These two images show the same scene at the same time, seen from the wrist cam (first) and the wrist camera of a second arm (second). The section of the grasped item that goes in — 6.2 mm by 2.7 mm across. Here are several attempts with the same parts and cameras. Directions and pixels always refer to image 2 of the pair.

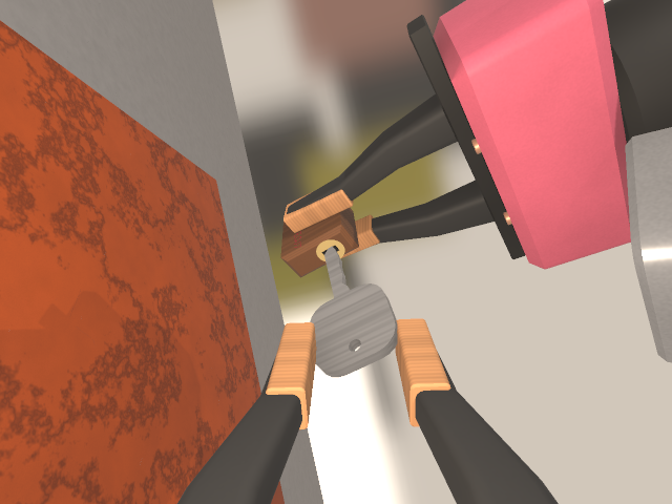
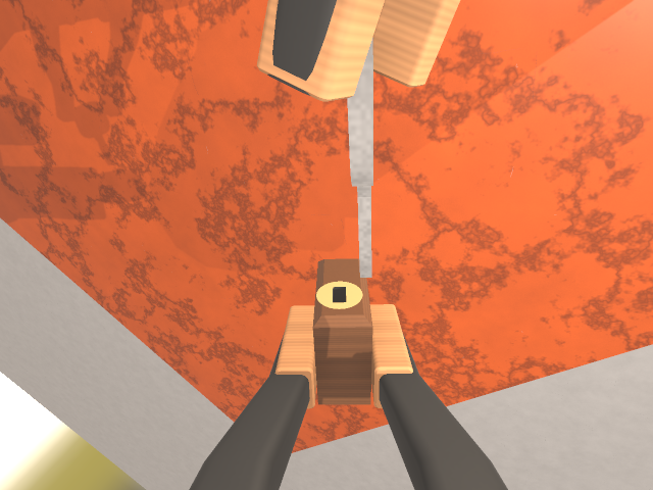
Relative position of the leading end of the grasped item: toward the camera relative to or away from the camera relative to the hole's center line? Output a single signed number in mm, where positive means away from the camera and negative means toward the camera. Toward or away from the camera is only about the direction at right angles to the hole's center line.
-4.1

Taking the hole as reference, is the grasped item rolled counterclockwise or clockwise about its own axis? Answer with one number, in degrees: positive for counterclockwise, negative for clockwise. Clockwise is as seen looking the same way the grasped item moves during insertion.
-5

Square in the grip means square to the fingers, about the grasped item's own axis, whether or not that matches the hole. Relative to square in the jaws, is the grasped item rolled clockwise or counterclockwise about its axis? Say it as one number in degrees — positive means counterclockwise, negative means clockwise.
25

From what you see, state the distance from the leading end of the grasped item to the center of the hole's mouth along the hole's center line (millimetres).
8.7 mm

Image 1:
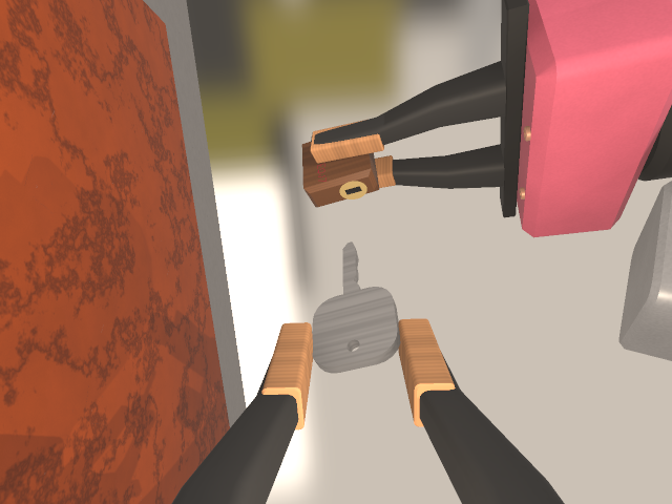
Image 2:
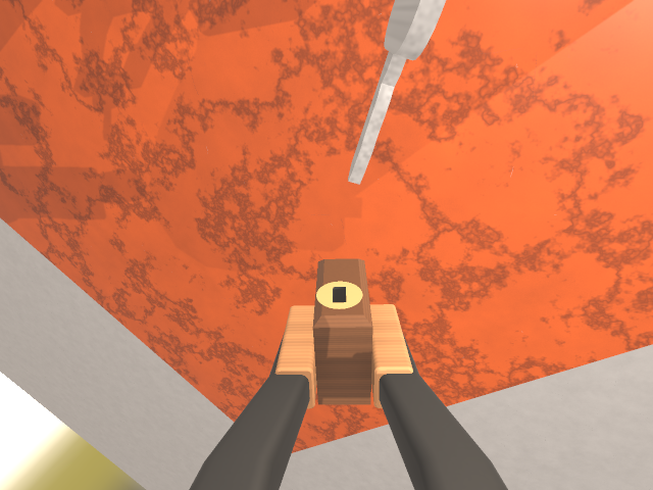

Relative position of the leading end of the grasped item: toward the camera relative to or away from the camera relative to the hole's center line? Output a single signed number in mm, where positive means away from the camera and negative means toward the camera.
2.6

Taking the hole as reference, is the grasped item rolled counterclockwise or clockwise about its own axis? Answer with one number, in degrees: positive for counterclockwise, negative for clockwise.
2

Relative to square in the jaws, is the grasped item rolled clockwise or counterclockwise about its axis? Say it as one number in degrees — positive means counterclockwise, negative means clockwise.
18

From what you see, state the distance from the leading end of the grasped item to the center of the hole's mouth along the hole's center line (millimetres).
30.1 mm

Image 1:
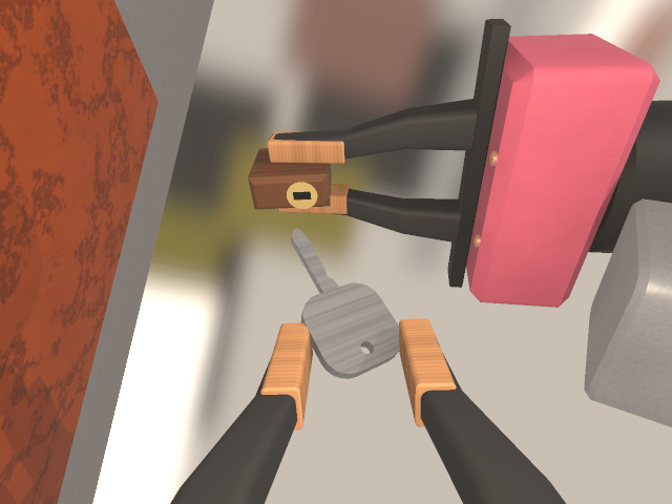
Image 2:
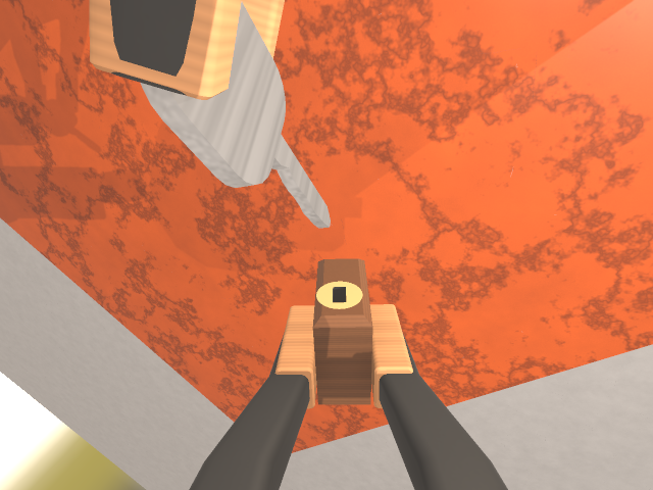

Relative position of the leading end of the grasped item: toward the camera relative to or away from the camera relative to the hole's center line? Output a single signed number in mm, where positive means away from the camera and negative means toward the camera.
1.2

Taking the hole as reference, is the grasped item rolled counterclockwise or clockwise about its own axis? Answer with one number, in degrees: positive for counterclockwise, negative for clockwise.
-13

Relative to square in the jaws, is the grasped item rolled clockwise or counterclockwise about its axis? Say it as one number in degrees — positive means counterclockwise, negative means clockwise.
-18

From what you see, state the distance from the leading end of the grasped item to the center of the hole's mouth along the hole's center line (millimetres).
20.0 mm

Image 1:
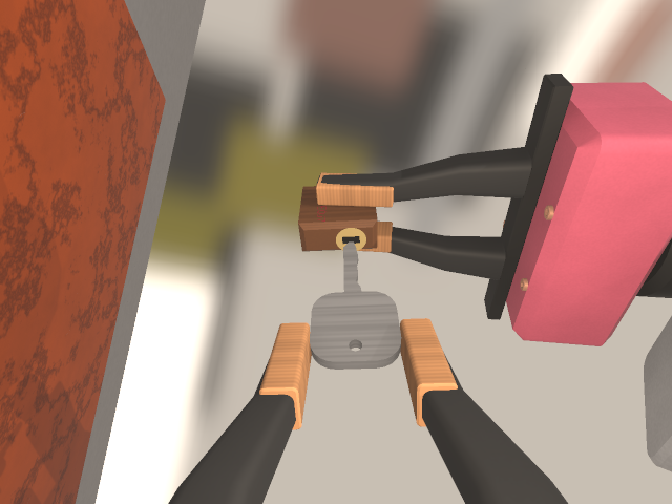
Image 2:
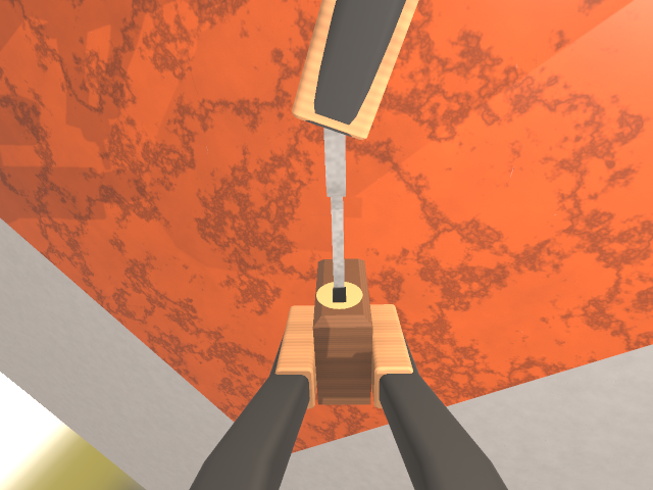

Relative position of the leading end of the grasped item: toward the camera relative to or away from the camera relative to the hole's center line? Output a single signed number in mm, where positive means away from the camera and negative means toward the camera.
0.0

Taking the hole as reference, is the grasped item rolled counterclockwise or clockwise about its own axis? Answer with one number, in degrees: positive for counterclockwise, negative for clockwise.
0

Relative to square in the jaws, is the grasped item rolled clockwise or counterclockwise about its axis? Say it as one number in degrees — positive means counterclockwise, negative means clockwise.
0

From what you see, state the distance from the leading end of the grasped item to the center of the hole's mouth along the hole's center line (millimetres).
2.9 mm
